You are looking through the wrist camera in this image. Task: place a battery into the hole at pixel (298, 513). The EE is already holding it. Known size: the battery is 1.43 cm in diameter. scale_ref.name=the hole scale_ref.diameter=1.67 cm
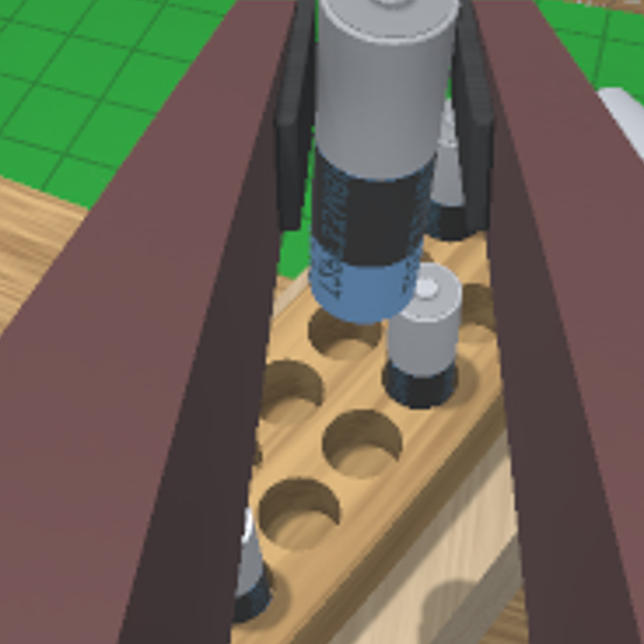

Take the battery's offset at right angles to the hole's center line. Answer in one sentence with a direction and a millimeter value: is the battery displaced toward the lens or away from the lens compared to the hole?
It is displaced 5.7 mm toward the lens.
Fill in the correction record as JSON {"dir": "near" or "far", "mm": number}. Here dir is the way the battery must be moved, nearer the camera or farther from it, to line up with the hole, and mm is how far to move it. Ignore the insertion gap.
{"dir": "far", "mm": 5.7}
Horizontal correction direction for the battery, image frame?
left
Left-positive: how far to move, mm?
13.0 mm
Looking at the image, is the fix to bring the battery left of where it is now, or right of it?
The fix is to bring it left.
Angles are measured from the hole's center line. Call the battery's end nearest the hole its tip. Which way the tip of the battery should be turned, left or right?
It should be turned to the right.
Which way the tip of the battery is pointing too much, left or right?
It points too much to the left.
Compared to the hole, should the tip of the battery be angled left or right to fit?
Right.
